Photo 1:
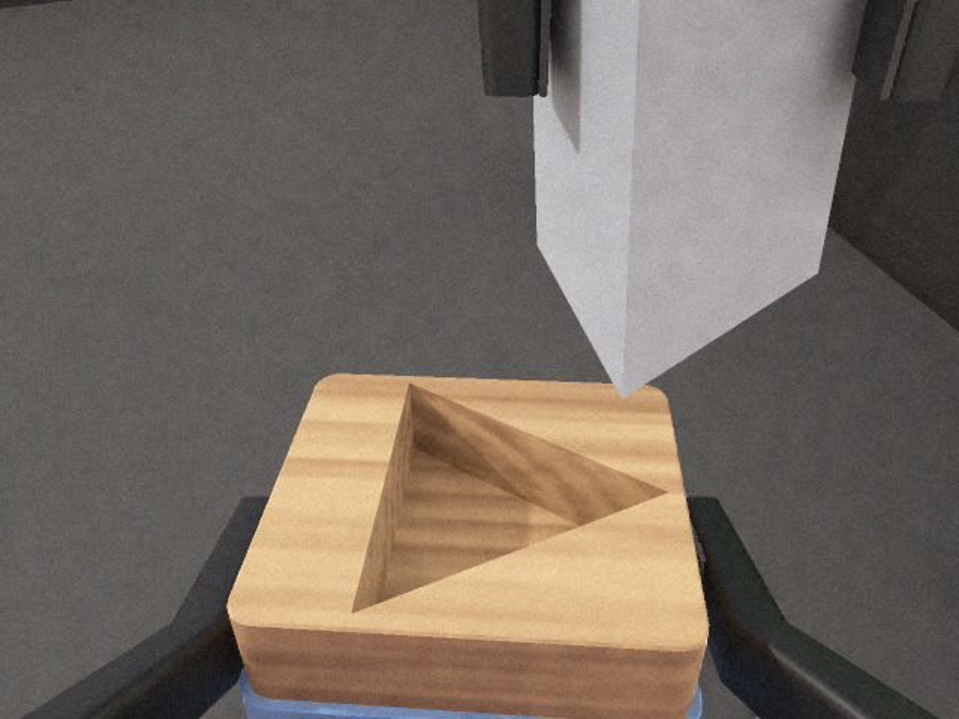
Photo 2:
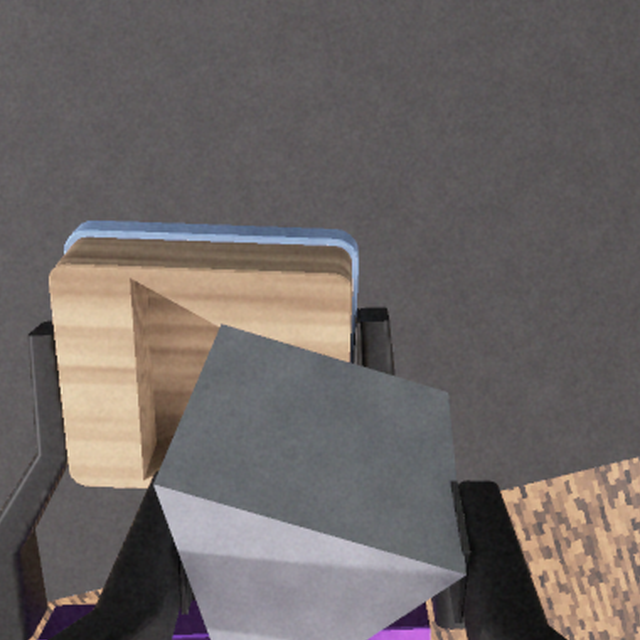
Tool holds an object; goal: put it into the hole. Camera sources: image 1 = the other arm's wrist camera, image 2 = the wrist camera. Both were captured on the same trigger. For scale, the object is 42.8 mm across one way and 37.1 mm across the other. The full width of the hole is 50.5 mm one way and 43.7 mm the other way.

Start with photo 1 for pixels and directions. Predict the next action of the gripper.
Swing the object's rear end 3 degrees to the right, pivoting on its leading end. Twist it 15 degrees clockwise, as seen from its rear end. Move the object 25 mm to the left and 12 mm nearer to the camera. Then push it straight in.
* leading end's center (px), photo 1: (656, 297)
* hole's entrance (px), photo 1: (478, 483)
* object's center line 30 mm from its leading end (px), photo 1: (671, 85)
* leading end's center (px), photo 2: (316, 414)
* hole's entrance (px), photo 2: (203, 386)
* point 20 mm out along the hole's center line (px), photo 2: (189, 436)
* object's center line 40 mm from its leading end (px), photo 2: (293, 554)
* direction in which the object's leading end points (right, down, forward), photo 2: [0.06, -0.42, 0.91]
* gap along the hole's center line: 28 mm
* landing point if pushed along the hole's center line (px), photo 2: (320, 347)
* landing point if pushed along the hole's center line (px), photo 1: (637, 444)
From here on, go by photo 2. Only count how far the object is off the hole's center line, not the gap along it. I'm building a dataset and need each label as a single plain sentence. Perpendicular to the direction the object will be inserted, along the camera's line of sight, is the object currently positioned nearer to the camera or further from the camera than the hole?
It is positioned nearer to the camera.
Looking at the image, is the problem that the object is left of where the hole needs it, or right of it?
It's right of it.
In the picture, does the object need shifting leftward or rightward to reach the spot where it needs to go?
It needs shifting leftward.
